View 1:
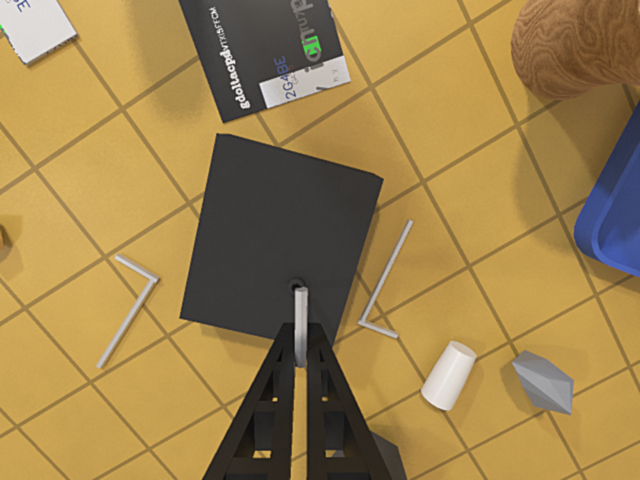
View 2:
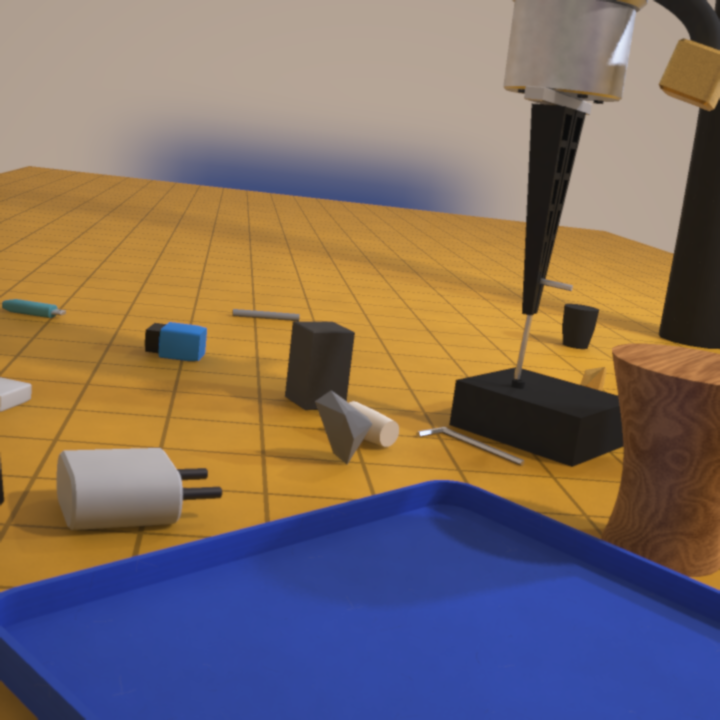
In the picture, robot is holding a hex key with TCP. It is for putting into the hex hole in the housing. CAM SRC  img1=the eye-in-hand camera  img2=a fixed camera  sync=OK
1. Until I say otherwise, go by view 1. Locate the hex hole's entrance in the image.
(296, 288)
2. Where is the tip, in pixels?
(304, 290)
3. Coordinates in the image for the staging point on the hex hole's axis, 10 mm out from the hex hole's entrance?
(295, 298)
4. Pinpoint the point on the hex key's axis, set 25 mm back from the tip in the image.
(302, 316)
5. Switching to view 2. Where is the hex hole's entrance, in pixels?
(518, 380)
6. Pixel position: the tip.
(516, 378)
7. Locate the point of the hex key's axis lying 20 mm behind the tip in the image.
(524, 341)
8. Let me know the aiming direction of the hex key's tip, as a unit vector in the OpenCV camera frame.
[-0.16, 0.96, 0.23]
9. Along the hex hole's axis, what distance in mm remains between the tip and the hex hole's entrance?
1 mm
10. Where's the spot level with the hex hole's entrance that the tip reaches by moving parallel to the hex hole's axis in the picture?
(516, 381)
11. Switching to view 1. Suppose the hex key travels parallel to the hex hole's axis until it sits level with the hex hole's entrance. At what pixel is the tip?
(304, 289)
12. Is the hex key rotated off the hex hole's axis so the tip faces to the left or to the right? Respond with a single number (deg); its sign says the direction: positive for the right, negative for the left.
1
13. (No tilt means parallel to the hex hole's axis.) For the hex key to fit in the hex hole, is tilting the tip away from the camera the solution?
No
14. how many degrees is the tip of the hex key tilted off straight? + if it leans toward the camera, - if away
-2°
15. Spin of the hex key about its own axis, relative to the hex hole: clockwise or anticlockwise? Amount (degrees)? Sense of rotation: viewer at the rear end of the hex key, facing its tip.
Can't tell exactly from this view: somewhere between 12° clockwise and 18° anticlockwise. I'd look again from closer, or from another side.
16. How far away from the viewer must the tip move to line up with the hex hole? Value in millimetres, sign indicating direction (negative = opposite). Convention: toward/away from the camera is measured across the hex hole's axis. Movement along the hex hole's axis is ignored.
0
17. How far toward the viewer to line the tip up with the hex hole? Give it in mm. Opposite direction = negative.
0
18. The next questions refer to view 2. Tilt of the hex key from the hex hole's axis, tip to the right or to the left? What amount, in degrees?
Left, 2°
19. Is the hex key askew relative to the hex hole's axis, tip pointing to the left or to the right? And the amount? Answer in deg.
Left, 2°
